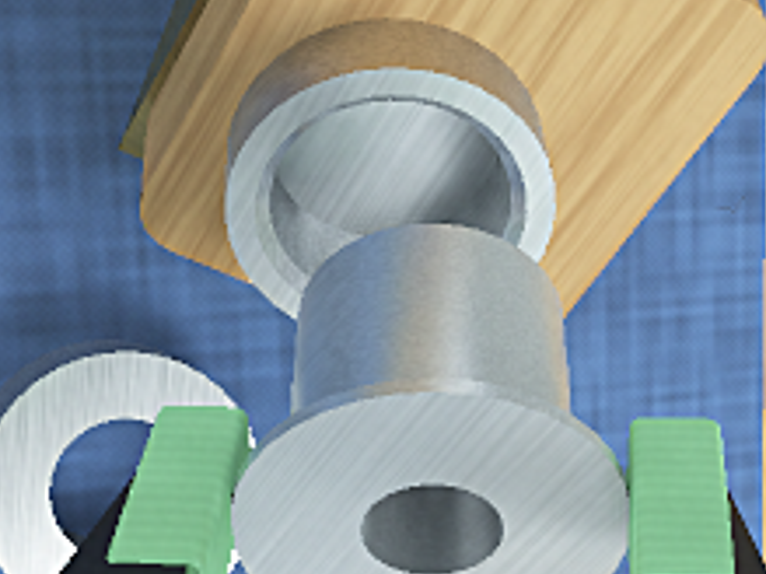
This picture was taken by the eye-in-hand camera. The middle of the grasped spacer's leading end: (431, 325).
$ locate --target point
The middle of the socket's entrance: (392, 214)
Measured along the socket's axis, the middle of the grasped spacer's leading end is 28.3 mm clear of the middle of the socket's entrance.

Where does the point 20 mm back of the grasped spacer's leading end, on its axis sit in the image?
(431, 443)
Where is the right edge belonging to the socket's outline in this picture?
(512, 202)
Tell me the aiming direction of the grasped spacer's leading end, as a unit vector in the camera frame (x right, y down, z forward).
[-0.04, -0.75, 0.66]
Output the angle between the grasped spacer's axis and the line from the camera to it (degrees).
44°
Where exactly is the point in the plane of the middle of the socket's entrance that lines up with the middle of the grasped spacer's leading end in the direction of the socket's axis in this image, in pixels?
(416, 196)
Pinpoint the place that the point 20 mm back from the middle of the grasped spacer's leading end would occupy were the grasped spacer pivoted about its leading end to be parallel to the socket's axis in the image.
(443, 434)
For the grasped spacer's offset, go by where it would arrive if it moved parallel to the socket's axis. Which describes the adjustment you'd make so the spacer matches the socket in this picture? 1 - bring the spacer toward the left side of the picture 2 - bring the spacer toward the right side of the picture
1
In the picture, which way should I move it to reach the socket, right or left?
left
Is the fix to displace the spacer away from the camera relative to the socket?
Yes
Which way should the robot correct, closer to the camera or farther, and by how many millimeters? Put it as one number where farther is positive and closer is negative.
+3 mm
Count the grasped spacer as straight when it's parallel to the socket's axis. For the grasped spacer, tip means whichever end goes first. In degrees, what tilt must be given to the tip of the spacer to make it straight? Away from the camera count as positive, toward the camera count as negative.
+4°
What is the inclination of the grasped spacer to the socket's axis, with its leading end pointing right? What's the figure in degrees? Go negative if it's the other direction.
4
